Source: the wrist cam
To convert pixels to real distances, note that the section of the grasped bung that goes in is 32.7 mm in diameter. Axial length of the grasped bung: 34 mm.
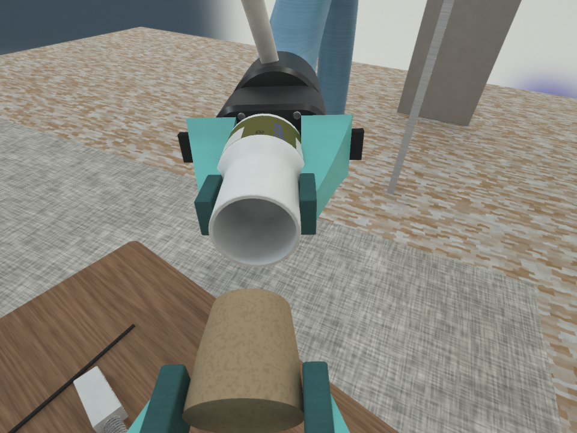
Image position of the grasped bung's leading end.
(251, 310)
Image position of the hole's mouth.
(255, 234)
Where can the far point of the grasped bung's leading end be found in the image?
(249, 329)
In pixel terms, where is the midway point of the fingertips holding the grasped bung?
(247, 379)
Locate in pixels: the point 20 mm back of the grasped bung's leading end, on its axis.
(247, 367)
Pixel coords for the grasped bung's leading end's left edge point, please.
(212, 308)
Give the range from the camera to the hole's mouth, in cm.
13.1 cm
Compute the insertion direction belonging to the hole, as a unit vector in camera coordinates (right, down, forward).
[0.00, -0.57, 0.82]
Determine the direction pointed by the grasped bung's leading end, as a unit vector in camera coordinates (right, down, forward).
[-0.02, -0.69, 0.72]
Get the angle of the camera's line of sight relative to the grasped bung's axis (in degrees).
60°
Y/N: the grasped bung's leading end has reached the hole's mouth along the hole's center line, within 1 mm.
no
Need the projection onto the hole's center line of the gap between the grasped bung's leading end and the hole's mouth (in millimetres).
25.7 mm
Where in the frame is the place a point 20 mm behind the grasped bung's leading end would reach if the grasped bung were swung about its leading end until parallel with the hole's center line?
(246, 362)
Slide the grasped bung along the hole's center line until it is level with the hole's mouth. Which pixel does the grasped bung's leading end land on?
(257, 261)
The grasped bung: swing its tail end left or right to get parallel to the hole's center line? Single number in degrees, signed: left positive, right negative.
2
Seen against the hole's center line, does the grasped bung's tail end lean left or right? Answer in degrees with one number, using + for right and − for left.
2
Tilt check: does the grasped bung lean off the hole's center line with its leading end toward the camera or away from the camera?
toward
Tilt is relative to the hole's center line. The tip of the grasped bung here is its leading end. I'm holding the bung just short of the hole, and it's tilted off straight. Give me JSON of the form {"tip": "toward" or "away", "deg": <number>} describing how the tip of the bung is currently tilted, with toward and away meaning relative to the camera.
{"tip": "toward", "deg": 9}
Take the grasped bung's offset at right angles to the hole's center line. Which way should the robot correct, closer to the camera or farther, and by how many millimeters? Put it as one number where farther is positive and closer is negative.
-14.8 mm
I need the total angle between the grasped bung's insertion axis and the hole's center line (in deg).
9°
